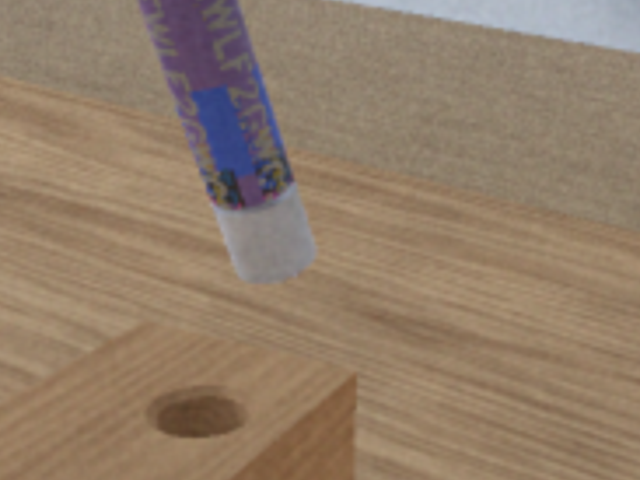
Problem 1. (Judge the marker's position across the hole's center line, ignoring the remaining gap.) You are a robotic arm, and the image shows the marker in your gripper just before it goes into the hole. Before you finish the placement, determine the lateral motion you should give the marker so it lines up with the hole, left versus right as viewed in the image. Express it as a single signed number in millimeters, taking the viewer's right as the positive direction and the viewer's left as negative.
-11 mm
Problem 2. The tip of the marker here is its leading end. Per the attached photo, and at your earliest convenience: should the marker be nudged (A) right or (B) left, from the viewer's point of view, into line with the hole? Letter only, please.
B
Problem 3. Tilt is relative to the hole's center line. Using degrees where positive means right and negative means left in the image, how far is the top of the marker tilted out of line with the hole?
-16°
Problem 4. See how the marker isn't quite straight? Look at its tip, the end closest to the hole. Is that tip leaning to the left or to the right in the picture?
Right
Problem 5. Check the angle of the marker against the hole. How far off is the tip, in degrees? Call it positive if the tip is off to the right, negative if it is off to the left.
+16°
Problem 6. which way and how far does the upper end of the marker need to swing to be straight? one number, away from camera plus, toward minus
+8°
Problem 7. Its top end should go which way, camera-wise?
Away from the camera.
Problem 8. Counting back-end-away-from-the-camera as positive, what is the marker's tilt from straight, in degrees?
-8 degrees
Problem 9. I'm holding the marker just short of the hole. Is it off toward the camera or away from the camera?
It's off away from the camera.
